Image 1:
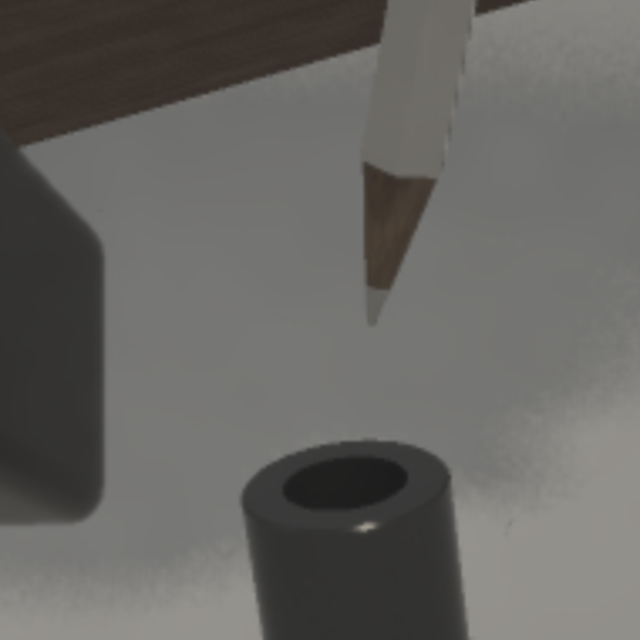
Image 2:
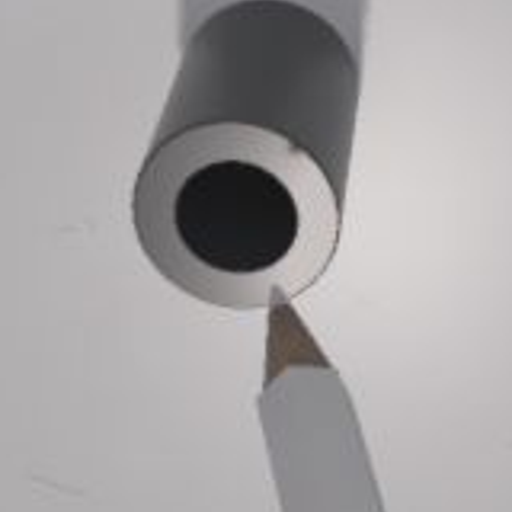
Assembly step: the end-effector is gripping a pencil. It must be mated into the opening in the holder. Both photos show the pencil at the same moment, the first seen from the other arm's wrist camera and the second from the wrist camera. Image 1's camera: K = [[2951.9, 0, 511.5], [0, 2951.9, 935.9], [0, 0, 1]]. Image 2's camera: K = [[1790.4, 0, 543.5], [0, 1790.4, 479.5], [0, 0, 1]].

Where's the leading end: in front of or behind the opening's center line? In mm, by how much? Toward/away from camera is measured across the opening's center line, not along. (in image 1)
Behind, 2.7 mm

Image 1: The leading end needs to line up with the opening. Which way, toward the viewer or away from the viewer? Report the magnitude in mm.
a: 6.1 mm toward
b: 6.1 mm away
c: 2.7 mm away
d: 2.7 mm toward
d

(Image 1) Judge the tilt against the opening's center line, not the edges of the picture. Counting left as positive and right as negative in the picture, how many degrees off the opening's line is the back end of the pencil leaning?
-17°

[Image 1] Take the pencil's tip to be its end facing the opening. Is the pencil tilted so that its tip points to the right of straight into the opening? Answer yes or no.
no
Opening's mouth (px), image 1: (345, 483)
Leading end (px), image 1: (370, 324)
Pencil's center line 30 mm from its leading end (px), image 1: (427, 28)
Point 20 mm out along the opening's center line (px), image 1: (320, 296)
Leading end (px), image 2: (275, 287)
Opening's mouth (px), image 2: (236, 218)
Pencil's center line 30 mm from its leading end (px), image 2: (330, 499)
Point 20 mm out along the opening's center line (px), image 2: (213, 308)
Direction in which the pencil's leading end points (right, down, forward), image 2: [-0.26, -0.67, 0.69]
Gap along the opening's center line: 15.5 mm
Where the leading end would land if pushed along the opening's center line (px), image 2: (288, 219)
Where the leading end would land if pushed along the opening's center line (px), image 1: (388, 466)

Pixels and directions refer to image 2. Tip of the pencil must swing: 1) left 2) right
2
